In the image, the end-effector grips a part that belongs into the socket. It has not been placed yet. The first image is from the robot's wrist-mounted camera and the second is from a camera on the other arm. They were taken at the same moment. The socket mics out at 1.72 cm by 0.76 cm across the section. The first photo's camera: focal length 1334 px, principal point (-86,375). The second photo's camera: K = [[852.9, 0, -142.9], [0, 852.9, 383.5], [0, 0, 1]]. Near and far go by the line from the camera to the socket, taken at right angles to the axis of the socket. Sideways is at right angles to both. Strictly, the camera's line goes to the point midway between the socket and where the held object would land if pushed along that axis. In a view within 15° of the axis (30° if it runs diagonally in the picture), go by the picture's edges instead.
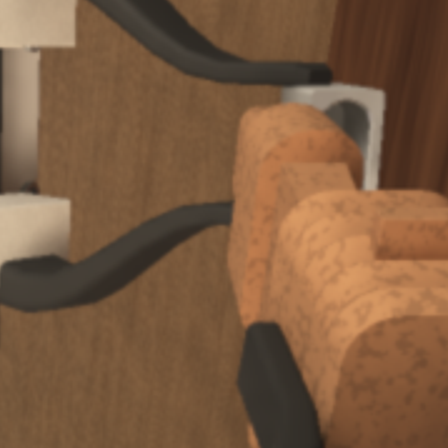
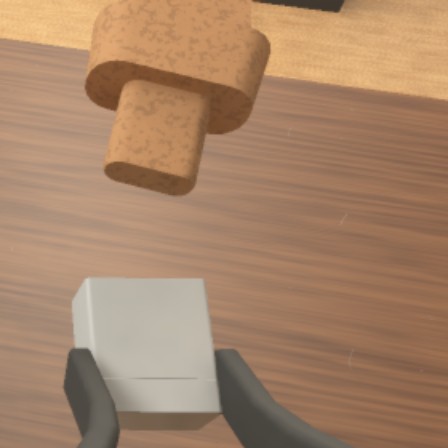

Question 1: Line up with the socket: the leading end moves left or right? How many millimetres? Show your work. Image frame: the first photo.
Leading end at (254,153), socket at (343,157)
Gap along the axis ≈ 13.0 mm
Pushed straight in, it lands at (240,145)
Its miss has a component of 104.0 px left
Scale that way ≈ 6.5 px/mm
Offset = 104.0 / 6.5 = 16.0 mm
Answer: 16.0 mm right

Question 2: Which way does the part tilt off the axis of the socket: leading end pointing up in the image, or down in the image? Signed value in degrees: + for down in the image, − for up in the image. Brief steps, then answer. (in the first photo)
Leading end at (254,153)
50 mm back along its center line: (339,318)
If it were straight, that would be at (331,192)
The difference has a component of 129.1 px down in the image
At about 8.77 px/mm, that's 129.1 / 8.77 = 14.7 mm
Its rear end leans asin(14.7 / 50) = 17° that way, so its leading end points up in the image
Answer: -17

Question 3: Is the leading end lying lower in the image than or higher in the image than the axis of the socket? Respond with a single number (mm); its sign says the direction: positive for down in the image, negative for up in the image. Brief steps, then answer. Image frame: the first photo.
Leading end at (254,153), socket at (343,157)
Gap along the axis ≈ 13.0 mm
Pushed straight in, it lands at (240,145)
Its miss has a component of 11.4 px up in the image
Scale that way ≈ 6.47 px/mm
Offset = 11.4 / 6.47 = 1.8 mm
Answer: -1.8

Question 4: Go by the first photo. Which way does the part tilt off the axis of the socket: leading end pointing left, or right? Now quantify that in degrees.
3° left
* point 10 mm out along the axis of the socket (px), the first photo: (359,164)
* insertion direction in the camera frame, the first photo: [0.07, -0.25, 0.97]
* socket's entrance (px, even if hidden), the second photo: (136,291)
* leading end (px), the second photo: (147,178)
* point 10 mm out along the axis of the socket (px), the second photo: (131,241)
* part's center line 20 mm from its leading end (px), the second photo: (169,85)
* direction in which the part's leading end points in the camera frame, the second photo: [-0.30, 0.89, -0.34]
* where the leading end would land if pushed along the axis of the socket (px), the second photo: (155,249)

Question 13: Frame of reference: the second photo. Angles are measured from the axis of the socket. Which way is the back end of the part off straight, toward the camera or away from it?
Away from the camera, by 9°.
